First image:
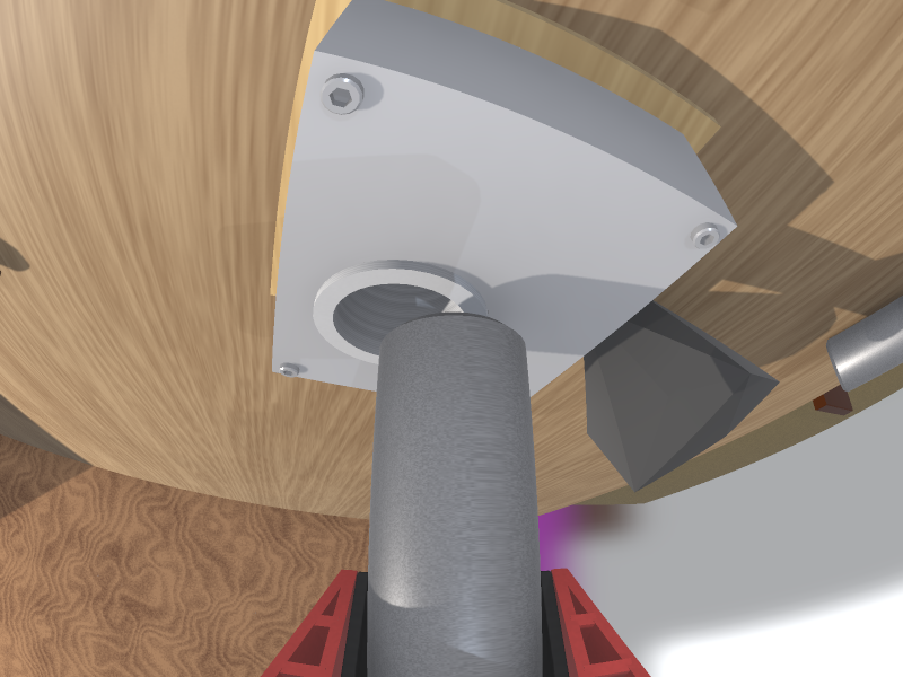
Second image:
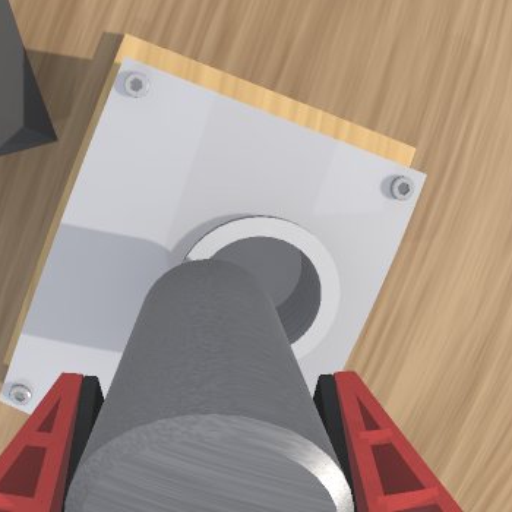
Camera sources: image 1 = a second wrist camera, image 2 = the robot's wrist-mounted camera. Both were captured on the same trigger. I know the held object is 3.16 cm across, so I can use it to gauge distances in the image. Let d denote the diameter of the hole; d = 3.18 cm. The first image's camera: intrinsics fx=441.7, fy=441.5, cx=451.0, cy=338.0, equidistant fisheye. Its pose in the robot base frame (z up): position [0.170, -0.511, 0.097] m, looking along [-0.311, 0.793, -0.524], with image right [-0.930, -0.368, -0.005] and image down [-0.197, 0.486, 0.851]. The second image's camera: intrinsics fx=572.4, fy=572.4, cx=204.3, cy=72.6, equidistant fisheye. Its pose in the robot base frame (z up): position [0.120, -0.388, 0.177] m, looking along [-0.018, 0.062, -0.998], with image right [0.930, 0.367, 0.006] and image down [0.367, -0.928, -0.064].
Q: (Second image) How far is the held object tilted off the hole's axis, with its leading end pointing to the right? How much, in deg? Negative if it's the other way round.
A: 0
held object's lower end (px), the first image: [452, 345]
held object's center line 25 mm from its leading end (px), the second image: [208, 360]

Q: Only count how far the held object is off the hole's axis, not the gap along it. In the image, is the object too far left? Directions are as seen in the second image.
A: Yes

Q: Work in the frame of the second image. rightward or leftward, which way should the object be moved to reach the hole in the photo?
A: rightward
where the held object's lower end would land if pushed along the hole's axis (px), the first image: [452, 318]
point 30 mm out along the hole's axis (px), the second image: [272, 345]
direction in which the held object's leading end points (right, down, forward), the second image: [0.00, 0.11, 0.99]
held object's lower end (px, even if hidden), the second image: [208, 321]
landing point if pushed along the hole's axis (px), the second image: [207, 310]
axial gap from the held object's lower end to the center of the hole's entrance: 7 mm
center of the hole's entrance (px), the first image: [399, 326]
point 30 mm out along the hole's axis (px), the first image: [391, 449]
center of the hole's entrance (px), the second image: [258, 297]

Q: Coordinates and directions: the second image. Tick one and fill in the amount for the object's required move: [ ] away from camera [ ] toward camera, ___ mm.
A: Toward camera, 1 mm

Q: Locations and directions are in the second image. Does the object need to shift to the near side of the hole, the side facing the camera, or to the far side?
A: near

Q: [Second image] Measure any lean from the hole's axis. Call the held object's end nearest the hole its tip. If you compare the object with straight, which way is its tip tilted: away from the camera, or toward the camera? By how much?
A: Away from the camera, 3 degrees

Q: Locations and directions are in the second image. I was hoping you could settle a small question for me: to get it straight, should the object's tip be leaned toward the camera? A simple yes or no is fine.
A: Yes
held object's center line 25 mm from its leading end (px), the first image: [453, 458]

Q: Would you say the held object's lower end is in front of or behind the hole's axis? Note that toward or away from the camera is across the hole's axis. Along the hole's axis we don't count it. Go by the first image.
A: in front

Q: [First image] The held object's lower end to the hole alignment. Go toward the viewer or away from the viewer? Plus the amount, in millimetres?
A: 4 mm away

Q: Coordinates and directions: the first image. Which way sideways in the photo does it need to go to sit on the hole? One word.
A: left

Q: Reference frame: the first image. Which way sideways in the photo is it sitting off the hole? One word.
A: right
